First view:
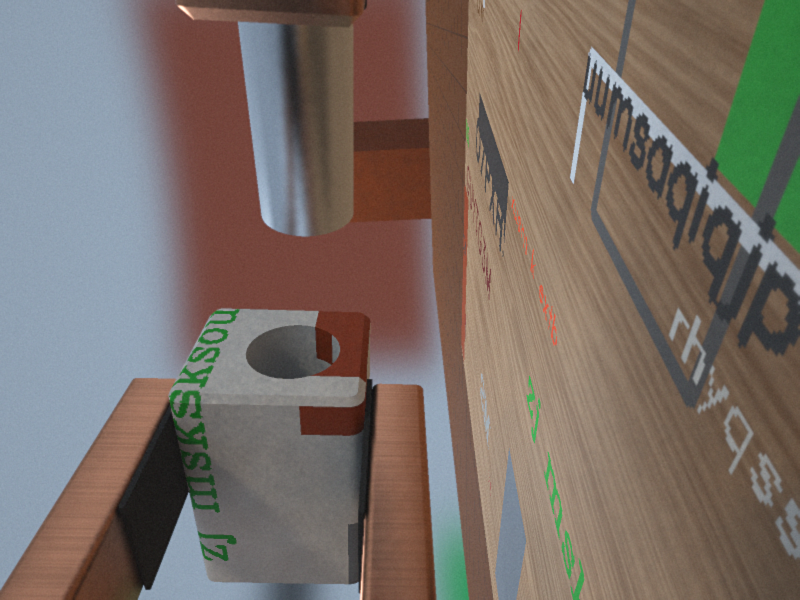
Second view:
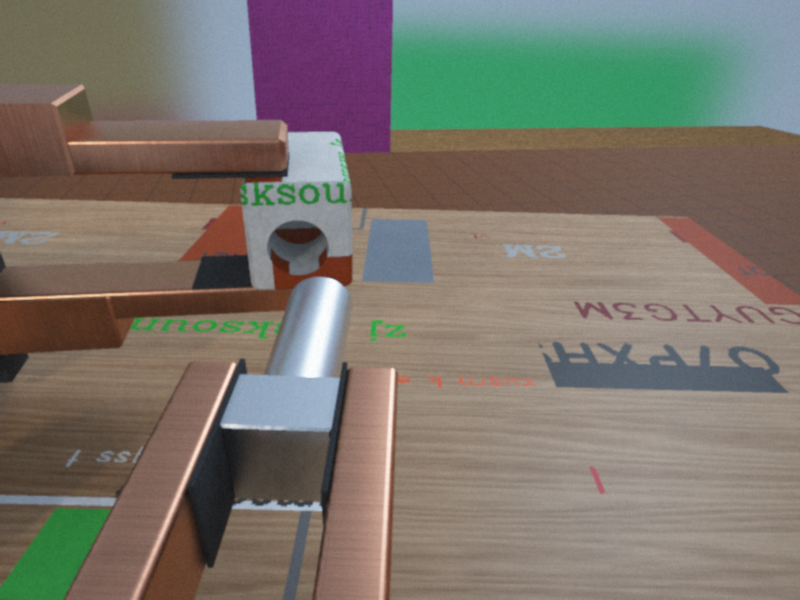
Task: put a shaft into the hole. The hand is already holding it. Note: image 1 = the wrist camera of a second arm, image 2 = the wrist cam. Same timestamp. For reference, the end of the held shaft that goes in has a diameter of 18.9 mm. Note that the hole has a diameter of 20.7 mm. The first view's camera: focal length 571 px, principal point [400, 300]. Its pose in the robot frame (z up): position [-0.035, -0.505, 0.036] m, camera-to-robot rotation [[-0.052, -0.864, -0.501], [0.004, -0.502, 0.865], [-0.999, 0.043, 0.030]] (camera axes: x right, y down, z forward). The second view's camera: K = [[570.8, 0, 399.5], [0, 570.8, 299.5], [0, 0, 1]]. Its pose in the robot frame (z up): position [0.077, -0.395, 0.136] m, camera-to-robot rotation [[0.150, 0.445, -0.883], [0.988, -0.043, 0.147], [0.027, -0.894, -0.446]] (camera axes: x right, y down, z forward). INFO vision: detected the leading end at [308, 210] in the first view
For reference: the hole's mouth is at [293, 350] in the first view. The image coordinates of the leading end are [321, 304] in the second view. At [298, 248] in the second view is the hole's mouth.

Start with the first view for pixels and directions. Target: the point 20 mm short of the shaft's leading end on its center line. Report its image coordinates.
[302, 116]

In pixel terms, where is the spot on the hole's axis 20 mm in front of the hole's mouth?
[287, 270]

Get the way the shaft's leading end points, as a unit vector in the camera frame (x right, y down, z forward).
[-0.05, 0.77, 0.64]

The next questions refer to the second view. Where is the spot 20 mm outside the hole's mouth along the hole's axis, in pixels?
[298, 277]

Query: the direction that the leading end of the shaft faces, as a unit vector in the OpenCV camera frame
[0.02, -0.53, 0.85]

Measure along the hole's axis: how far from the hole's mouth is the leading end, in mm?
30.5 mm

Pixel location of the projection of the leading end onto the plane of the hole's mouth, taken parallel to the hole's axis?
[318, 257]

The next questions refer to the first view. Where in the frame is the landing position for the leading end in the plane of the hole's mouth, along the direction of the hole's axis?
[313, 334]

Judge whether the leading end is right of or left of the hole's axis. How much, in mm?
4.8 mm right

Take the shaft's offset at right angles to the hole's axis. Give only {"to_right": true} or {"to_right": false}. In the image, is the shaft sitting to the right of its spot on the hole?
{"to_right": true}

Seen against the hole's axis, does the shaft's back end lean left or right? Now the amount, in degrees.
1 degree left

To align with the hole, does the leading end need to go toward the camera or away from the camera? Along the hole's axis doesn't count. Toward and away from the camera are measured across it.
Toward

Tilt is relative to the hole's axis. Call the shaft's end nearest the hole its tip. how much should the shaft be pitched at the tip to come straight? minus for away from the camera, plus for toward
+10°

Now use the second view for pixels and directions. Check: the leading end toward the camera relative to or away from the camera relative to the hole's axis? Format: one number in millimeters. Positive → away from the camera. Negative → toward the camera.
+3.5

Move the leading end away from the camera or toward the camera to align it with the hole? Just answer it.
Toward
